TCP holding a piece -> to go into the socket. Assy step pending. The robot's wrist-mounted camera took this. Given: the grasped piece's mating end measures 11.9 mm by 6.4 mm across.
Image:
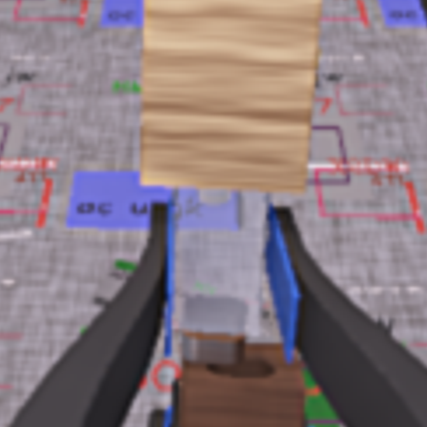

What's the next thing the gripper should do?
Roll the piece 4° anticlockwise, as seen from its tail end. Move the piece 5.4 mm to the right. Then guide it straight in.
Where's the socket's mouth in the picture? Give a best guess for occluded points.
[241, 365]
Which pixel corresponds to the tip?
[212, 356]
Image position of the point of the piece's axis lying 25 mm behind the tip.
[219, 231]
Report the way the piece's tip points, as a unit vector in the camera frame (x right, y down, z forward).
[-0.02, 0.95, 0.31]
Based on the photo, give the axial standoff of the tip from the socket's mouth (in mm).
1.8
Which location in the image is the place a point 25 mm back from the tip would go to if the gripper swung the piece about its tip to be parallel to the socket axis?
[220, 233]
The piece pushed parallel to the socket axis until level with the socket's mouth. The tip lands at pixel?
[212, 364]
